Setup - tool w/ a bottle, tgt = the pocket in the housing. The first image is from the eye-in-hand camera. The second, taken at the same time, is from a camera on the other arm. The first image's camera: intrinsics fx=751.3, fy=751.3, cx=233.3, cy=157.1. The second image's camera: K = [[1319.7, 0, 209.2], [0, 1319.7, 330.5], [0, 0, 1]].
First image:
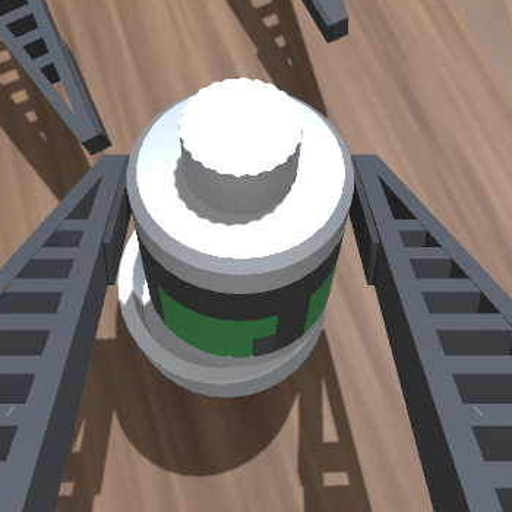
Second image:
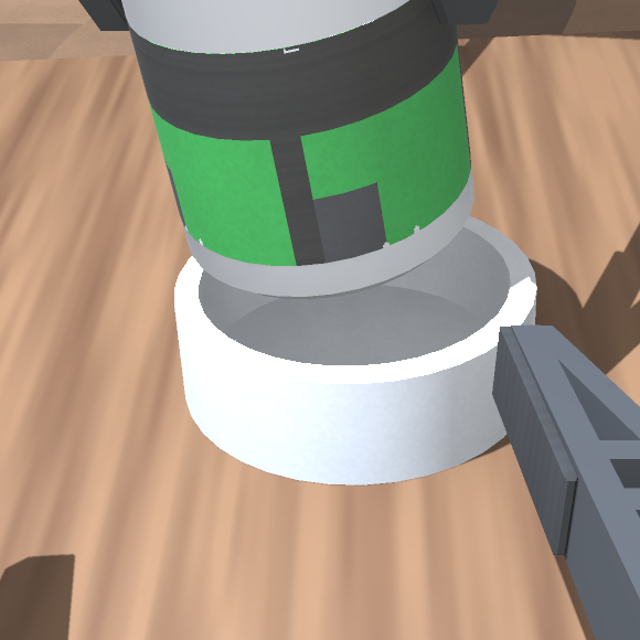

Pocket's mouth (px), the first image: [222, 275]
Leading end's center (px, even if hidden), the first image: [238, 282]
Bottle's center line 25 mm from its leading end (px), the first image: [239, 227]
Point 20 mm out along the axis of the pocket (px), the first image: [213, 245]
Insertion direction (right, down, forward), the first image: [0.08, 0.46, 0.88]
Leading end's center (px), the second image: [330, 219]
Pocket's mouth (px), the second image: [352, 278]
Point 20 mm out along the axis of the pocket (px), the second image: [347, 151]
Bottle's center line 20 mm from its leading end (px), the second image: [306, 97]
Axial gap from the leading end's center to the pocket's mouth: 6.8 mm
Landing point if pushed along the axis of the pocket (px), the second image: [331, 260]
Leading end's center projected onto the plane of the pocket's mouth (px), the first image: [241, 291]

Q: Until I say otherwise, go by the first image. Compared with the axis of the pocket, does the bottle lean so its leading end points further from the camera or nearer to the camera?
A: Nearer

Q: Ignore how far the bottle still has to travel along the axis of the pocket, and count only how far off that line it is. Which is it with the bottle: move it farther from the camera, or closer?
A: Move it farther from the camera, 5.1 mm.

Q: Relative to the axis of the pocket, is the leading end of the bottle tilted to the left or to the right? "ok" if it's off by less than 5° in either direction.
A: Left

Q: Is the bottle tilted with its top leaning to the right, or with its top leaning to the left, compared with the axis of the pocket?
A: Right

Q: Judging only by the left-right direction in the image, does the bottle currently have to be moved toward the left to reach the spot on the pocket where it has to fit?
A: Yes

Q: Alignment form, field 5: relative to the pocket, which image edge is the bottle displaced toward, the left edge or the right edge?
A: Right edge

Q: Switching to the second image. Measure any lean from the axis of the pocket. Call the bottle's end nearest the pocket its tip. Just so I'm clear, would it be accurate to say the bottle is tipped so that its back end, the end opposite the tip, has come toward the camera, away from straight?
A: Yes

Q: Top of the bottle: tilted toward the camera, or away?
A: Toward
